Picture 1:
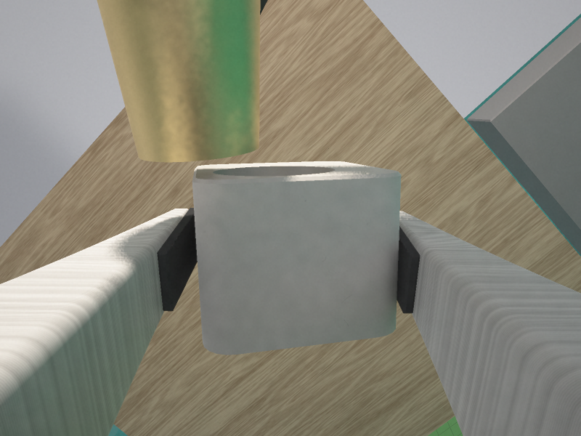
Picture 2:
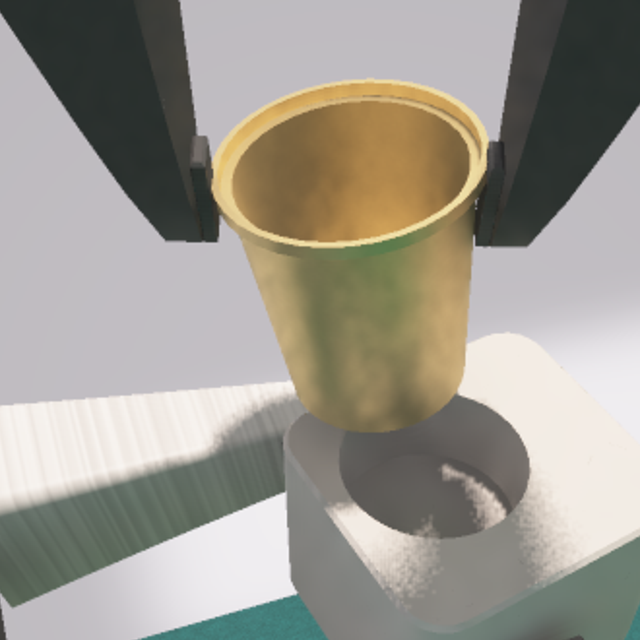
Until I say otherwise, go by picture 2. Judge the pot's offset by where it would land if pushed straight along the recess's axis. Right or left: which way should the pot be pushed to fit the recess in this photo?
It should be pushed to the right.
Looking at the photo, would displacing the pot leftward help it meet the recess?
No
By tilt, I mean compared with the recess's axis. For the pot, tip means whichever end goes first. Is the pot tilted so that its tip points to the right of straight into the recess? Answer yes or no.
yes
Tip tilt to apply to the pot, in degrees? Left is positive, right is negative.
+7°
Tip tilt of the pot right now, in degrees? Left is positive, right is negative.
-7°
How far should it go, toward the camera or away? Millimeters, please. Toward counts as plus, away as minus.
+14 mm
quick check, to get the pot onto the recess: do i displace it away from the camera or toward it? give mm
toward the camera, 14 mm
